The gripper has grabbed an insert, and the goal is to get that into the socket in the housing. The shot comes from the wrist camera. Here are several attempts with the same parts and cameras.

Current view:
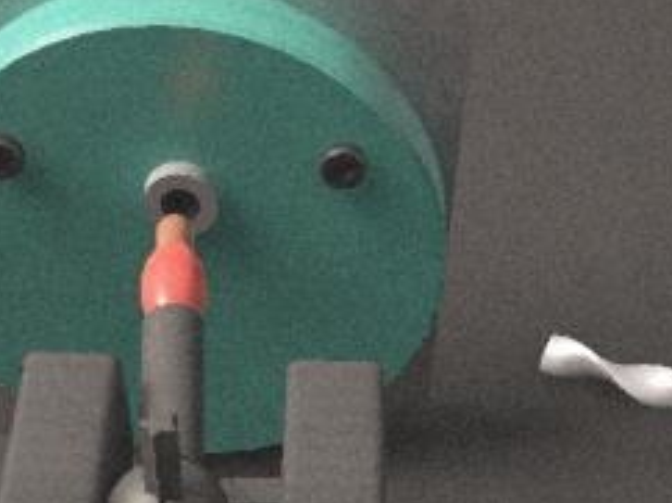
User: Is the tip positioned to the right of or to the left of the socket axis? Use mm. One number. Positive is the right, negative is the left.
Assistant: -0.3
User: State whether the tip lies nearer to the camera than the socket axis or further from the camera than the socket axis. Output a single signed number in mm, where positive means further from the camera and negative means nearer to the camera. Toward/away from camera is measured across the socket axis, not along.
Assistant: -1.8

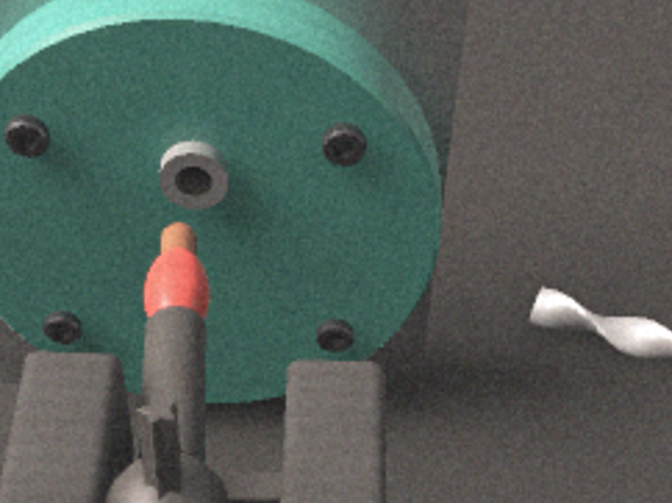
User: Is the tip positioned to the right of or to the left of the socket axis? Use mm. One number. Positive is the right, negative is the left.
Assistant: -1.0
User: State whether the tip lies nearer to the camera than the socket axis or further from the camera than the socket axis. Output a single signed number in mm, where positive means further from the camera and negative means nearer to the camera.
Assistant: -7.7

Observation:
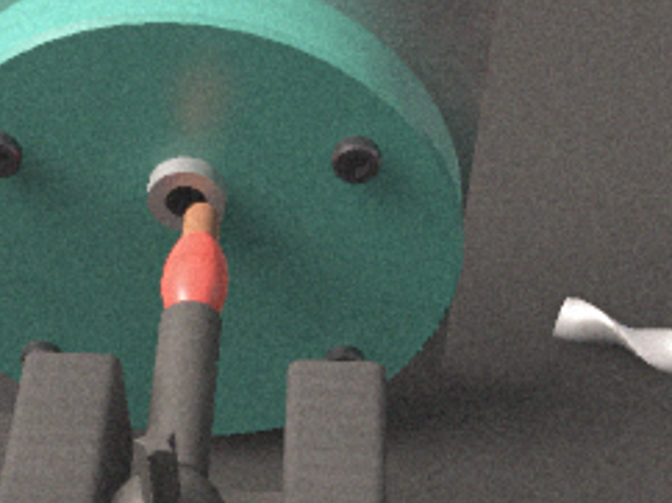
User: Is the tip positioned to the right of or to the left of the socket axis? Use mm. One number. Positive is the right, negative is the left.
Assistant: 2.0
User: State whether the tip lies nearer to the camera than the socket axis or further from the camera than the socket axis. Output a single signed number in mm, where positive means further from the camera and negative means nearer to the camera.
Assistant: 0.6

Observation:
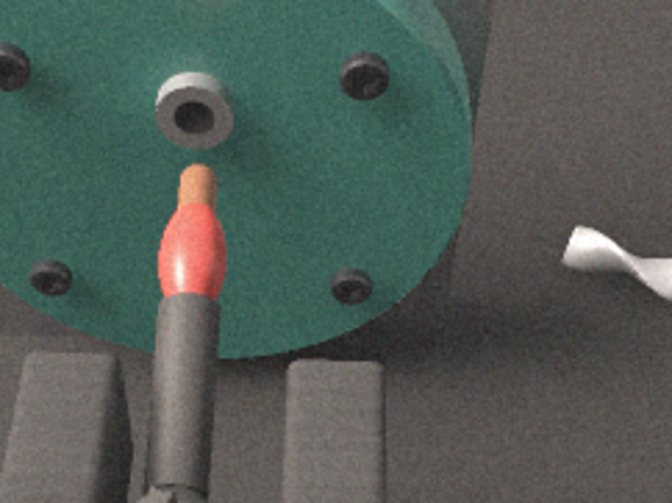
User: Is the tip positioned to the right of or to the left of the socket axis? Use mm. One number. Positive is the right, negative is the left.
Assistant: 1.2
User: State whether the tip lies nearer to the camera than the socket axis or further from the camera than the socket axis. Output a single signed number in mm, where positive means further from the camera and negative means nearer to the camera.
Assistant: -1.2

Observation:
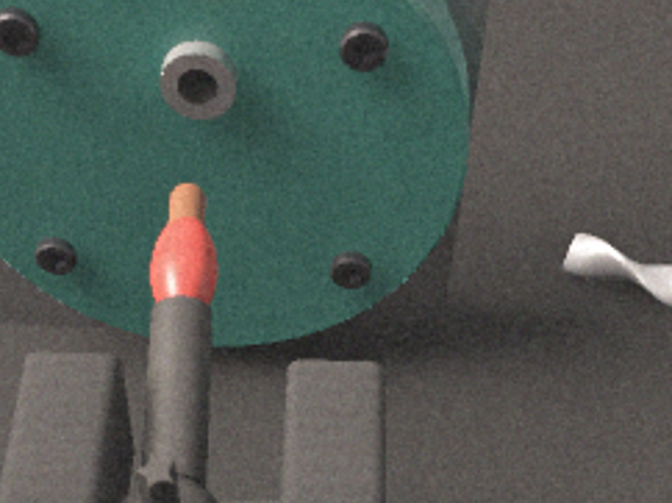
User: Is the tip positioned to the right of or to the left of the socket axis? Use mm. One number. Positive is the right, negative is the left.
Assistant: 0.9
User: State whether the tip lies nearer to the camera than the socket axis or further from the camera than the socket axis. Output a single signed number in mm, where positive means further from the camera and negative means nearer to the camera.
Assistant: 2.5
